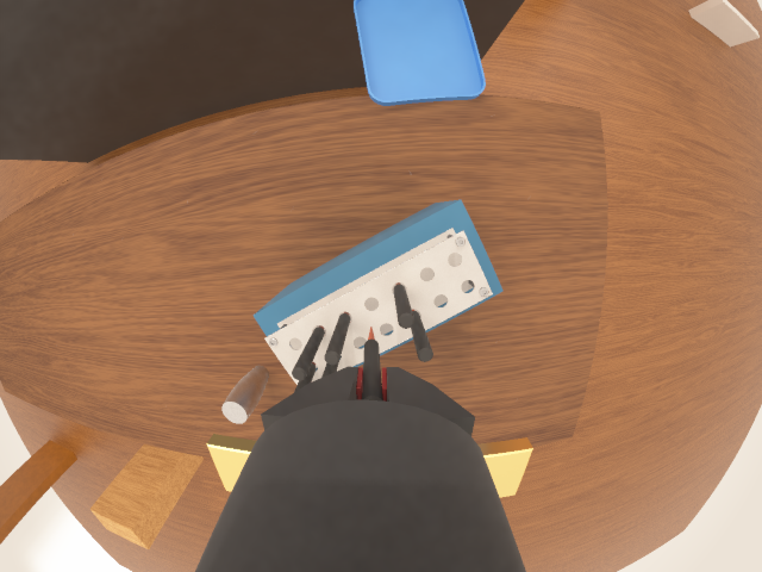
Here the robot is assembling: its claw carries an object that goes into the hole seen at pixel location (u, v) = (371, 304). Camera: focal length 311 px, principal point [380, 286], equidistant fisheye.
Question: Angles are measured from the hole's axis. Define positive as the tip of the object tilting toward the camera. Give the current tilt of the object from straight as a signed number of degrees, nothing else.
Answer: -3
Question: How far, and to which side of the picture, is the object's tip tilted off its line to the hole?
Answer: 2° to the left
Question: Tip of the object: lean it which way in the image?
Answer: Right
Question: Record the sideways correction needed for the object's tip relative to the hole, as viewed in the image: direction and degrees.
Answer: Right, 2°
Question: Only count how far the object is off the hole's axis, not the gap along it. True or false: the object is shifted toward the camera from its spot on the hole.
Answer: False
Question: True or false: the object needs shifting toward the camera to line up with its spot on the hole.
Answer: True
